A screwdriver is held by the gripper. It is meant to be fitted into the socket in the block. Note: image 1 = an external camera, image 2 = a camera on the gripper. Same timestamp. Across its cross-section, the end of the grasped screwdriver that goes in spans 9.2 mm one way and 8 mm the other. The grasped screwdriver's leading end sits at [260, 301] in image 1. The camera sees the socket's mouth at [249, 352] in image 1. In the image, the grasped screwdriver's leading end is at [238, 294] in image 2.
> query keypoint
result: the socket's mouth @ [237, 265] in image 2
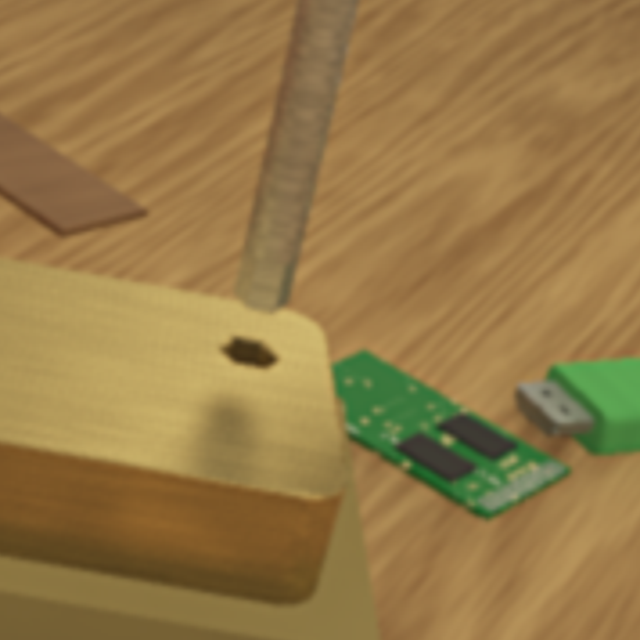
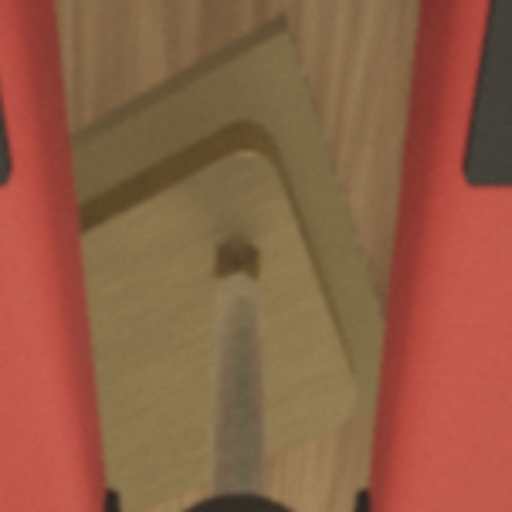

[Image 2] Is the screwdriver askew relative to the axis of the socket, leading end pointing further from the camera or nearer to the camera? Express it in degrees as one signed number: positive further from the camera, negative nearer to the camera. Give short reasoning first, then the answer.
Leading end at [238, 294]
50 mm back along its center line: [238, 434]
If it were straight, that would be at [241, 418]
The difference has a component of 15.5 px further from the camera
At about 5.78 px/mm, that's 15.5 / 5.78 = 2.7 mm
Its back end leans asin(2.7 / 50) = 3° that way, so its leading end points nearer to the camera
So: -3
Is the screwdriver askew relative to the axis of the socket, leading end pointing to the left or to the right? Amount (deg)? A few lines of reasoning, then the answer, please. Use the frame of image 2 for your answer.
Leading end at [238, 294]
50 mm back along its center line: [238, 434]
If it were straight, that would be at [241, 418]
The difference has a component of 4.2 px to the left
At about 5.98 px/mm, that's 4.2 / 5.98 = 0.7 mm
Its back end leans asin(0.7 / 50) = 1° that way, so its leading end points to the right
So: 1 degree right
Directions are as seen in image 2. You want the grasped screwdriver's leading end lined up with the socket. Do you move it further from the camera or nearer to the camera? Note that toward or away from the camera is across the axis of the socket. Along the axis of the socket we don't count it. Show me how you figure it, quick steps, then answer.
Image 2: leading end at [238, 294], socket at [237, 265]
Image 1: leading end at [260, 301], socket at [249, 352]
Let g be the gap along the axis, d the offset away from image 2's camera, and s the offset to the right in image 2
s ≈ 0.0 mm
In image 2 it looks 5.0 mm out along the axis: 0.34 g + 0.94 d = 5.0
In image 1 it looks 8.6 mm out along the axis: 0.88 g - 0.46 d - 0.1 s = 8.6
Solving: g = 10.6 mm, d = 1.5 mm
So: nearer
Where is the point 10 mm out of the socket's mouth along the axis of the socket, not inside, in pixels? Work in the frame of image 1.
[262, 300]
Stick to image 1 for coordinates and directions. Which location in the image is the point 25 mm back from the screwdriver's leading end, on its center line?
[290, 167]
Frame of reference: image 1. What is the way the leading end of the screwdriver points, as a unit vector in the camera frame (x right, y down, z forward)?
[-0.13, 0.87, 0.48]
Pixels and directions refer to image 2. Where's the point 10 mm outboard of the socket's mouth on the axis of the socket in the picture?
[238, 285]
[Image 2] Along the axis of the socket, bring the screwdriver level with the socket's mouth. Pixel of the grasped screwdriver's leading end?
[237, 273]
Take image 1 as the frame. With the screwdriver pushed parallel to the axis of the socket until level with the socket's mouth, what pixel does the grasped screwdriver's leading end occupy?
[246, 355]
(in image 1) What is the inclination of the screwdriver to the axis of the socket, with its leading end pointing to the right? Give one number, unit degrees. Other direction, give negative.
1
